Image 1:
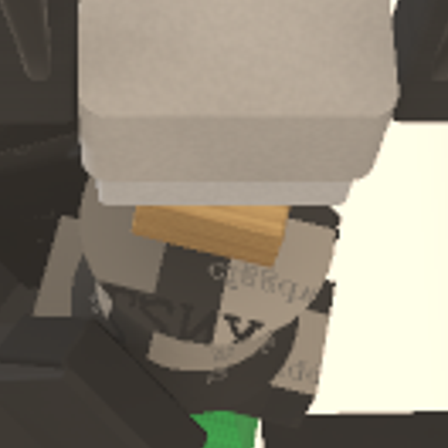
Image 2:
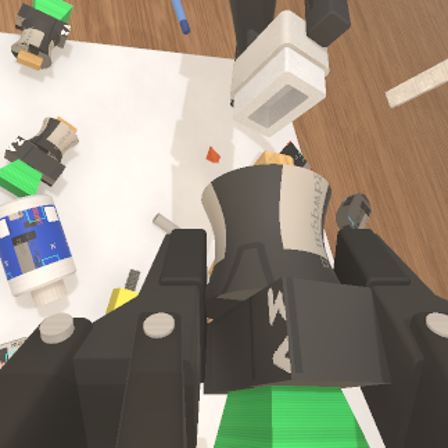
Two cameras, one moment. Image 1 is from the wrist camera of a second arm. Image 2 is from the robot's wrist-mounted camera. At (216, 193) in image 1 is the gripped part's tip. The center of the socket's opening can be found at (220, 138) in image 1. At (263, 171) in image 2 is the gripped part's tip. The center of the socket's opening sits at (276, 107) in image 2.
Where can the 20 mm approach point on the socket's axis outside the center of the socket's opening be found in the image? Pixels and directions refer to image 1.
(211, 207)
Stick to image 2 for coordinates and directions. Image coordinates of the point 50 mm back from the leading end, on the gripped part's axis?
(279, 379)
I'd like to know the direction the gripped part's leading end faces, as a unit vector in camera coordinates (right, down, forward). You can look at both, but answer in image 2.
[0.00, -0.83, 0.56]
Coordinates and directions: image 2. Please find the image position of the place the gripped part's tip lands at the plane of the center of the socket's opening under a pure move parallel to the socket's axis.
(265, 104)
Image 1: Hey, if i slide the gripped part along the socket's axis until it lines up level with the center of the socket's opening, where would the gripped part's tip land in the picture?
(228, 107)
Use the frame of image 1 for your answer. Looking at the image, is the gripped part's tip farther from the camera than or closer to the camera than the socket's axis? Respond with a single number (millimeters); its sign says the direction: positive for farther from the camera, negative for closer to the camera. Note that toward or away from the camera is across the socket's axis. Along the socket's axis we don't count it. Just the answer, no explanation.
3.9
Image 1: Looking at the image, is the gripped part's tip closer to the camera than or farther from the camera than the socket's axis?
farther
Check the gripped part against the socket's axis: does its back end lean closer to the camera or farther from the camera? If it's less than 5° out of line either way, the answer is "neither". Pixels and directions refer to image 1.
neither
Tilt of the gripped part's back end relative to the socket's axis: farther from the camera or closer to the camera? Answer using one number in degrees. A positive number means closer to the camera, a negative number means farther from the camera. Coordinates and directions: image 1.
4
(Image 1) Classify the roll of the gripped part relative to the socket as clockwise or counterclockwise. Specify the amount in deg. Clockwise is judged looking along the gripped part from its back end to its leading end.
counterclockwise, 13°
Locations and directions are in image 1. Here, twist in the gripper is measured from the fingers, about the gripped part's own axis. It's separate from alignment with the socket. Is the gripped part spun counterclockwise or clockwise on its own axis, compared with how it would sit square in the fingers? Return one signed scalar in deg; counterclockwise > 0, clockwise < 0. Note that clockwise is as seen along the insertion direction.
-20
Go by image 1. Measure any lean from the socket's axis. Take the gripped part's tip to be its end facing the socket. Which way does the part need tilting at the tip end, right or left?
Left
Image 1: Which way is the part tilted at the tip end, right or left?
Right
